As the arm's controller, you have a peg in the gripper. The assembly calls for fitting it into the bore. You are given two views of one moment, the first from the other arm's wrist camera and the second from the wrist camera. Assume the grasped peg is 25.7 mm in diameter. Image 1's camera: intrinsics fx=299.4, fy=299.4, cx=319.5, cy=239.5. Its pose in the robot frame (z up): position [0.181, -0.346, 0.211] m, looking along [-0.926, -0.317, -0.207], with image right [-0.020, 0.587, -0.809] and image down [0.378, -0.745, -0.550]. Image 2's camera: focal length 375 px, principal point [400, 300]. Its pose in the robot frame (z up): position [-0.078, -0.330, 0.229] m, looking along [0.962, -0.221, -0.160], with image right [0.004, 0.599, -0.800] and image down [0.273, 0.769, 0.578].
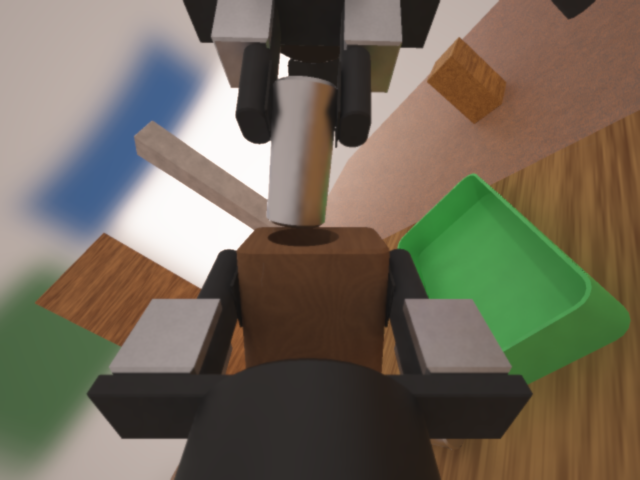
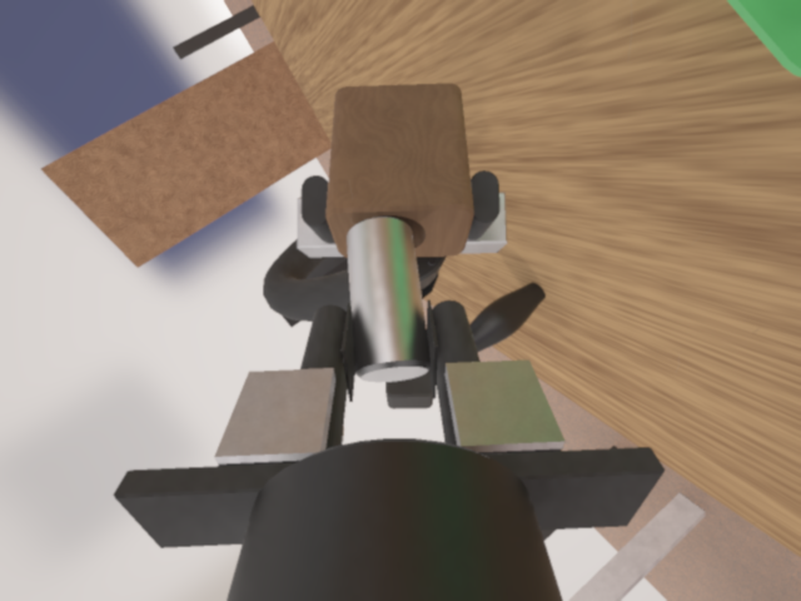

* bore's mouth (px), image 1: [303, 236]
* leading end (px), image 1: [295, 222]
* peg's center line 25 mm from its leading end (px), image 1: [300, 164]
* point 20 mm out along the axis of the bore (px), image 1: [302, 187]
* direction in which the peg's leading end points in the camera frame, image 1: [-0.10, 0.96, 0.27]
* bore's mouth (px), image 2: [390, 236]
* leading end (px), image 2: [379, 233]
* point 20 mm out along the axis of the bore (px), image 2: [390, 279]
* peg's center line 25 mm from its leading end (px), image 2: [385, 291]
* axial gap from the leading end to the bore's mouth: 4.1 mm
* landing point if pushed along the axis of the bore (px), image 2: [379, 224]
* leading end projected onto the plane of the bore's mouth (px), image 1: [295, 231]
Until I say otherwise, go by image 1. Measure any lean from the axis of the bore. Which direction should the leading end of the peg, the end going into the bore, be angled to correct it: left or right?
right
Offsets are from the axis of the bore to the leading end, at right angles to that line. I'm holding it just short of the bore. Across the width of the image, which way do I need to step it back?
To the right.
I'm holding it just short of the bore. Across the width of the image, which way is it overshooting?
To the left.
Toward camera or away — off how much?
8.8 mm away from the camera.
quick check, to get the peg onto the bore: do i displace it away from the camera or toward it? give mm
toward the camera, 8.8 mm
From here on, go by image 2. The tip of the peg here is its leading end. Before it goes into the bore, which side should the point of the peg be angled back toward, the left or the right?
It should be angled back toward the right.
